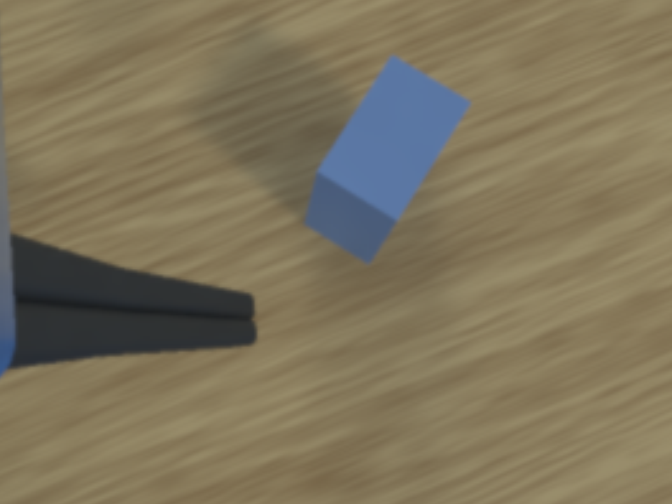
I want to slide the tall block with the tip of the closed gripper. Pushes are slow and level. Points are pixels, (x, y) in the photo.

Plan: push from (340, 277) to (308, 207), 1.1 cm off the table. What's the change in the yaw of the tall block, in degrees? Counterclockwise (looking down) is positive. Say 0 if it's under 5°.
-24
